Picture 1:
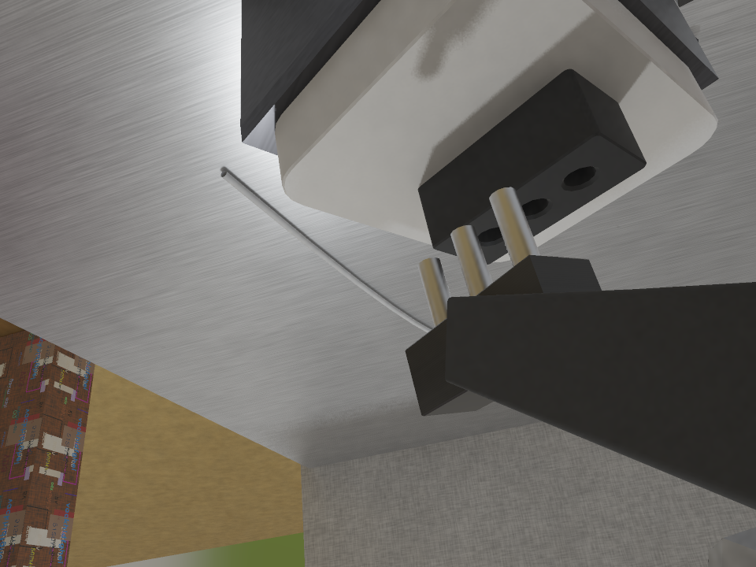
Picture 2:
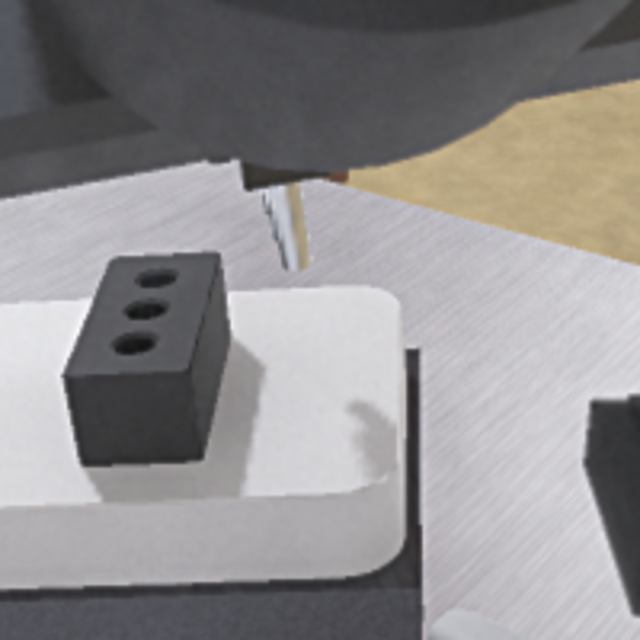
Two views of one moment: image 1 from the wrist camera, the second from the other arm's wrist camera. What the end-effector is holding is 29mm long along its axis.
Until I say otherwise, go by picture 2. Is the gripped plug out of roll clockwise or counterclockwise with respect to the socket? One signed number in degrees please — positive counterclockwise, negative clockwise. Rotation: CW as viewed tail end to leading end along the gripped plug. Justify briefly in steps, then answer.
Across its leading end, its midline runs from [273, 238] to [299, 233]
Matched to the socket, that would run from [273, 236] to [299, 234]
So it's rolled about 12° counterclockwise
=> 12

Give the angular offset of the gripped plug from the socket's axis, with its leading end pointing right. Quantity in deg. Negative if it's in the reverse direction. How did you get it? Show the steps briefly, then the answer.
Leading end at [286, 235]
10 mm back along its center line: [277, 178]
If it were straight, that would be at [280, 178]
The difference has a component of 3.1 px left
At about 6.18 px/mm, that's 3.1 / 6.18 = 0.5 mm
Its tail end leans asin(0.5 / 10) = 3° that way, so its leading end points right
=> 3

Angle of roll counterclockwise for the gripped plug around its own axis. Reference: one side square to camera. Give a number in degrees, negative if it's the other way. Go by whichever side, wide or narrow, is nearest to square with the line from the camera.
4

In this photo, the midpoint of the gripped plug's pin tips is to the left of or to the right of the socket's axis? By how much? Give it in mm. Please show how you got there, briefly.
Leading end at [286, 235], socket at [146, 309]
Gap along the axis ≈ 10.8 mm
Pushed straight in, it lands at [292, 294]
Its miss has a component of 146.8 px right
Scale that way ≈ 5.94 px/mm
Offset = 146.8 / 5.94 = 24.7 mm
=> Right, 24.7 mm
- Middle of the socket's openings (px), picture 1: [534, 209]
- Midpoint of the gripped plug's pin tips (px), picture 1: [462, 231]
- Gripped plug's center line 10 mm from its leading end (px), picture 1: [478, 278]
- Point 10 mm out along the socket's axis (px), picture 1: [548, 248]
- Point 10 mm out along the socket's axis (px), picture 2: [137, 255]
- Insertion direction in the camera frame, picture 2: [0.09, 0.85, 0.51]
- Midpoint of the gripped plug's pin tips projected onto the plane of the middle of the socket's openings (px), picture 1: [449, 185]

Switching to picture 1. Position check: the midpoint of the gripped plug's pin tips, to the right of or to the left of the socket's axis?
Left

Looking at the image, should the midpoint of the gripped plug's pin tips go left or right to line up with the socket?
Right
